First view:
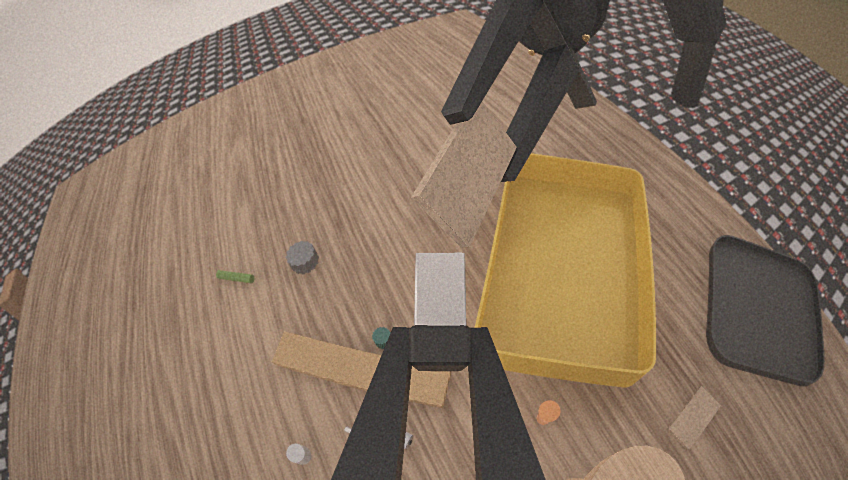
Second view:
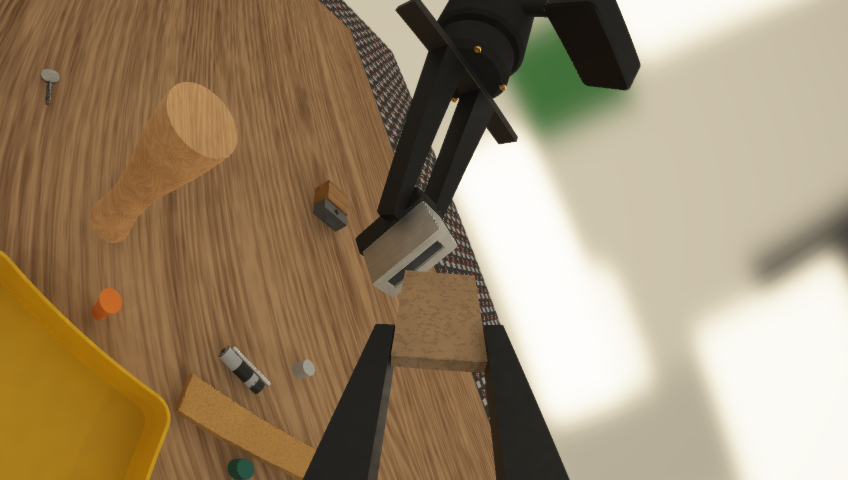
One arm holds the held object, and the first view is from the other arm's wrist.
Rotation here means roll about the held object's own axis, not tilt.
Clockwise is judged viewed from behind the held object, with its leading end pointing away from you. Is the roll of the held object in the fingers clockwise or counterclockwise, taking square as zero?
clockwise
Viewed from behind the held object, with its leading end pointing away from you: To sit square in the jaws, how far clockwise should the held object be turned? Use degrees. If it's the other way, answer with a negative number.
-5
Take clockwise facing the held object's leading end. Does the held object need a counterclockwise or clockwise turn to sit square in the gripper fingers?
clockwise
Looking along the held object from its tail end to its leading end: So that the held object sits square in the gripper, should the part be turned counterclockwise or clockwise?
counterclockwise
